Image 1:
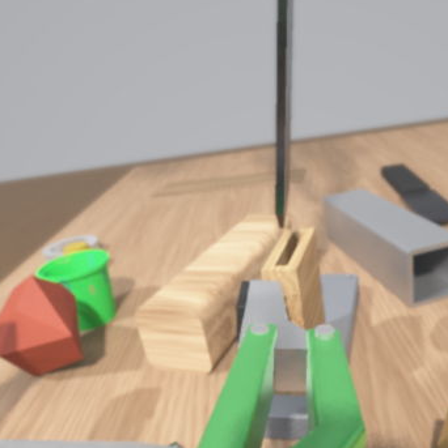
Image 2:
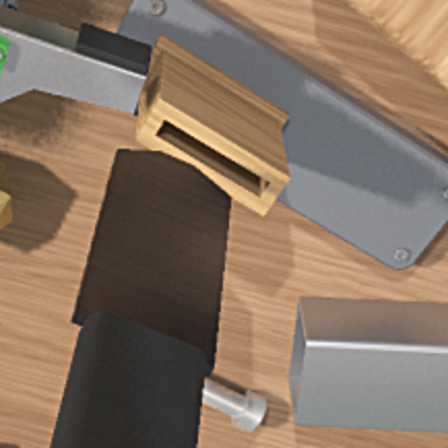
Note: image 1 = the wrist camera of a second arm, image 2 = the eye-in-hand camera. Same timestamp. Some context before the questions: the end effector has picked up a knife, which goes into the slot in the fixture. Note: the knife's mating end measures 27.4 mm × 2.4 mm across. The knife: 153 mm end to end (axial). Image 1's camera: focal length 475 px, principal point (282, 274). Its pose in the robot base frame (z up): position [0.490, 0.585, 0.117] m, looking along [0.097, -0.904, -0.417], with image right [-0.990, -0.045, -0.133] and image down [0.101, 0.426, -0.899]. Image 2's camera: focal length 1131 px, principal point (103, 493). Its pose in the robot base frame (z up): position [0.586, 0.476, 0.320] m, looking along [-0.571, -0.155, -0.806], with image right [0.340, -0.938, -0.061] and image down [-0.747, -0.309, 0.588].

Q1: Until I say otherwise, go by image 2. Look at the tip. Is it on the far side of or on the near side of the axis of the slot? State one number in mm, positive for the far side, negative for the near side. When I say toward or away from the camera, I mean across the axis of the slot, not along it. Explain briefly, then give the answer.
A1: Image 2: tip at (176, 160), slot at (213, 159)
Image 1: tip at (282, 223), slot at (290, 247)
Let g be the gap along the axis, d the offset away from image 2's camera, and s the offset to the right in image 2
s ≈ -8.5 mm
In image 2 it looks -0.5 mm out along the axis: 0.34 g + 0.94 d + 0.04 s = -0.5
In image 1 it looks 7.6 mm out along the axis: 0.93 g + 0.12 d + 0.35 s = 7.6
Solving: g = 12.0 mm, d = -4.5 mm
So: -4.5
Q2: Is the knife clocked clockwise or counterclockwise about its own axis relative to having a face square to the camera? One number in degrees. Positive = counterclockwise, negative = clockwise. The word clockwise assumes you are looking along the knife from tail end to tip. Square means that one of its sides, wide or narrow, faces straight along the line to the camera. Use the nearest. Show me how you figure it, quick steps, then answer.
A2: Across its tip, its midline runs from (159, 152) to (193, 167)
Square to the camera, that would run from (157, 156) to (194, 163)
So it's rolled about 14° clockwise
So: -14
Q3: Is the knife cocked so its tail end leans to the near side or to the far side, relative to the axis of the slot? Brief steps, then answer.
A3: Tip at (176, 160)
50 mm back along its center line: (154, 282)
If it were straight, that would be at (173, 252)
The difference has a component of 30.9 px to the far side
At about 4.83 px/mm, that's 30.9 / 4.83 = 6.4 mm
Its tail end leans asin(6.4 / 50) = 7° that way, so its tip points to the near side
So: Far side
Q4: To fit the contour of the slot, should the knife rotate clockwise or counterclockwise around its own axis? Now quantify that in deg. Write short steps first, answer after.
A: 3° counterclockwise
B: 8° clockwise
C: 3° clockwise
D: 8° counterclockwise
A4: Across its tip, its midline runs from (159, 152) to (193, 167)
Matched to the slot, that would run from (160, 150) to (192, 169)
So it's rolled about 8° counterclockwise
So: B
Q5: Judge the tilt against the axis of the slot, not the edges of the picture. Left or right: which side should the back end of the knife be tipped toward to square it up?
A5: Right
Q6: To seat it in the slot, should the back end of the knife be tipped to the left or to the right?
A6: right
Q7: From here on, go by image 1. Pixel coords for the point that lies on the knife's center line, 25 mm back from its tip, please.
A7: (283, 141)
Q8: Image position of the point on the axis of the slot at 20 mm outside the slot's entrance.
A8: (282, 189)
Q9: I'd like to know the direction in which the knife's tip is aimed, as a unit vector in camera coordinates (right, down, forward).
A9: [-0.01, 0.89, 0.45]
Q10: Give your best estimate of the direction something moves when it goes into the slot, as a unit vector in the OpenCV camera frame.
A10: [0.13, 0.90, 0.42]
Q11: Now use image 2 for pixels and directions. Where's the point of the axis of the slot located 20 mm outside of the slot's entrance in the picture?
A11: (214, 190)
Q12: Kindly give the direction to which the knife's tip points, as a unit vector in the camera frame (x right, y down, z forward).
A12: [0.13, -0.69, 0.72]
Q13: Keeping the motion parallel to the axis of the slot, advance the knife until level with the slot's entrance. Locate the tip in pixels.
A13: (176, 142)
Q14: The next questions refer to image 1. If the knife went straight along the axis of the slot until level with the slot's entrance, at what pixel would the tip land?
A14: (287, 258)
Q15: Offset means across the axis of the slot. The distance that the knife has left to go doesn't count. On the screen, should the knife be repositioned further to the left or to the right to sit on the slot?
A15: It should be repositioned further to the right.
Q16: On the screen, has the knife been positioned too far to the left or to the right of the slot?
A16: It has been positioned too far to the left.
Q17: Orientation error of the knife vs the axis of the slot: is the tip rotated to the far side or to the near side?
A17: Far side
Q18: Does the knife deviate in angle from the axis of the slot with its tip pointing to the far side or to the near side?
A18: Far side
